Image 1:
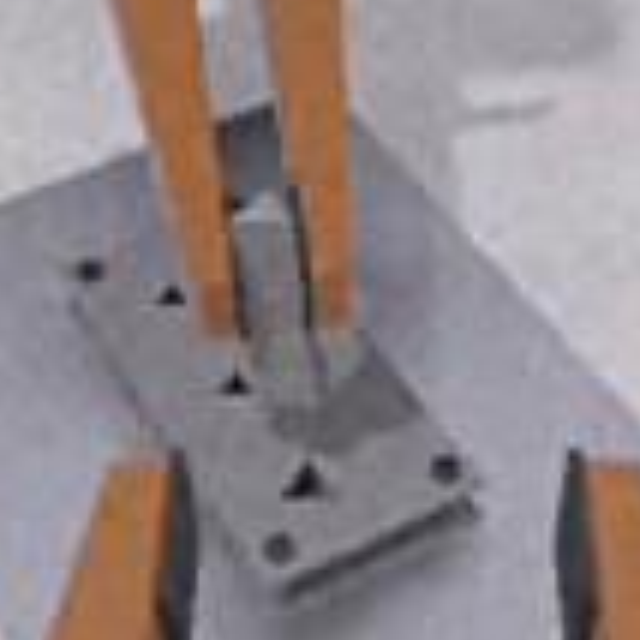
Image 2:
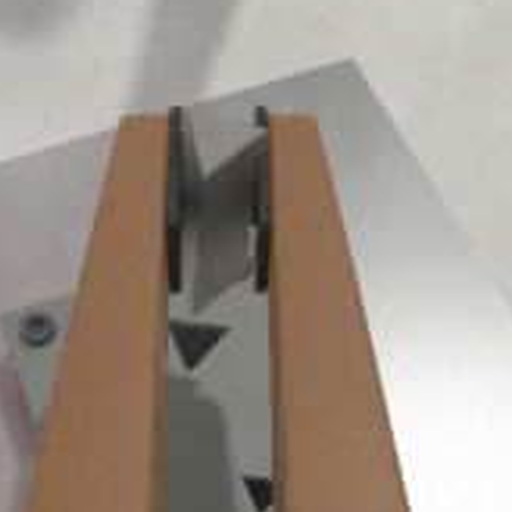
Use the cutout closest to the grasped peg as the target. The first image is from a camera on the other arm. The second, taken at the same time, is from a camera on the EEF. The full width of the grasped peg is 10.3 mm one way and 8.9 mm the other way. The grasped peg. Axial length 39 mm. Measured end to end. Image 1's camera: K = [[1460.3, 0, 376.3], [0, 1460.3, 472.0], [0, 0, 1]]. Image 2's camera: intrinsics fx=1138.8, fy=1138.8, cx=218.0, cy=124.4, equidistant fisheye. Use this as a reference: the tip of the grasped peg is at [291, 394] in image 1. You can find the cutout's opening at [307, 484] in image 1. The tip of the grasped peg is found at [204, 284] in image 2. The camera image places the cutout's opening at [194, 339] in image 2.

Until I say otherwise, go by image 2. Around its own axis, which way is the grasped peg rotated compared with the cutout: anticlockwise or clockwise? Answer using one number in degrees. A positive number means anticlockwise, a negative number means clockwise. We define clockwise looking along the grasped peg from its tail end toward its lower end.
-8.8

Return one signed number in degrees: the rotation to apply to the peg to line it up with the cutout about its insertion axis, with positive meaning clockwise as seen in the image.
-8.8

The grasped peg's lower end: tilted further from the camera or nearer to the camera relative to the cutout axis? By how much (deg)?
Further, 5.7°

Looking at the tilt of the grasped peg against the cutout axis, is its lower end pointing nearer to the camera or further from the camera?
Further

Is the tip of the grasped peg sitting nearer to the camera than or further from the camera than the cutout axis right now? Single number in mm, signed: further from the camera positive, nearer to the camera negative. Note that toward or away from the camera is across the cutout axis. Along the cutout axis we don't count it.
-3

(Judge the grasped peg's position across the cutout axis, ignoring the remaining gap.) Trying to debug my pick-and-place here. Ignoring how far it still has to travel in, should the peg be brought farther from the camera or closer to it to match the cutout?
Farther

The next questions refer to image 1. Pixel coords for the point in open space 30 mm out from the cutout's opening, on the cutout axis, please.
[298, 375]

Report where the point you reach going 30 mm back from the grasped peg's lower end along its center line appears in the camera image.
[271, 257]

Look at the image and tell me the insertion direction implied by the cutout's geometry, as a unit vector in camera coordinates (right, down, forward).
[0.01, 0.62, 0.78]

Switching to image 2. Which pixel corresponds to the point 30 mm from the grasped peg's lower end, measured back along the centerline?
[214, 178]

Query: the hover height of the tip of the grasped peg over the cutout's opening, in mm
22 mm

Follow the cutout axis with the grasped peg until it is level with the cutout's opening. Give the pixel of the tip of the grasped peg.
[203, 355]

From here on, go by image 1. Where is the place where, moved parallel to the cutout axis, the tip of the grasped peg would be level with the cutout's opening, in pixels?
[297, 473]
